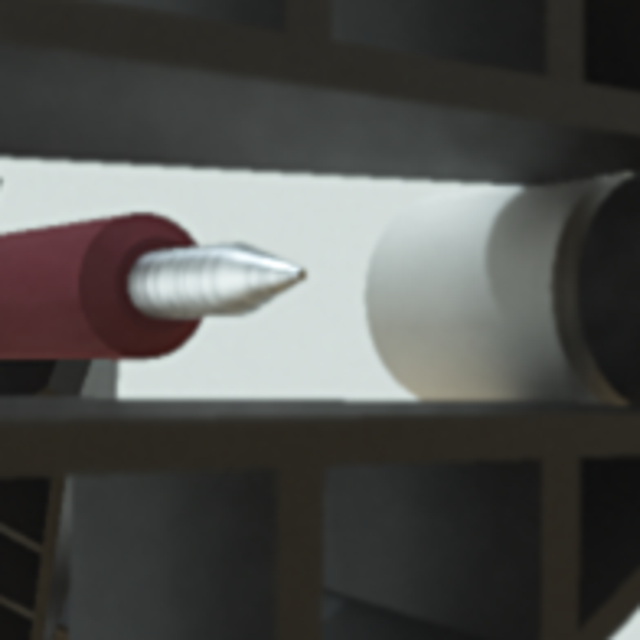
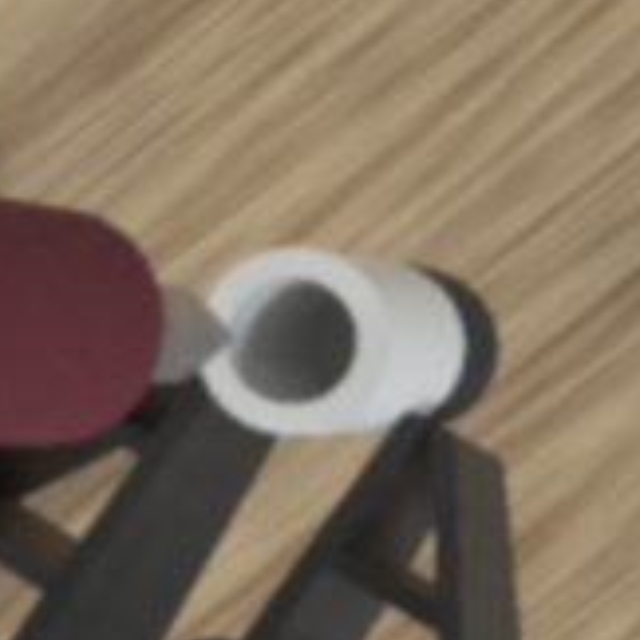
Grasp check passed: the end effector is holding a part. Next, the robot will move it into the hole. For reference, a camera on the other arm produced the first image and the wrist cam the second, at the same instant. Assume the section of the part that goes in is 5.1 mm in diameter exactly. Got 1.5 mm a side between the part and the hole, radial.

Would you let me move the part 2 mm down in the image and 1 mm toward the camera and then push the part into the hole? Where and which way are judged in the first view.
Yes. It's already straight, so go ahead.
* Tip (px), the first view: (302, 274)
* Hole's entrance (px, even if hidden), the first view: (448, 299)
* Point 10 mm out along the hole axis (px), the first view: (343, 303)
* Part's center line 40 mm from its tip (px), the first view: (39, 293)
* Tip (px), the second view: (225, 337)
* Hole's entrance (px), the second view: (290, 341)
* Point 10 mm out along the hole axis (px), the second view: (226, 337)
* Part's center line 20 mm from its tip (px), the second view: (58, 325)
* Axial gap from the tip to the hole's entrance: 16 mm
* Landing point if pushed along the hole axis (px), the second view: (328, 343)
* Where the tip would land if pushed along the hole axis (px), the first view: (461, 263)
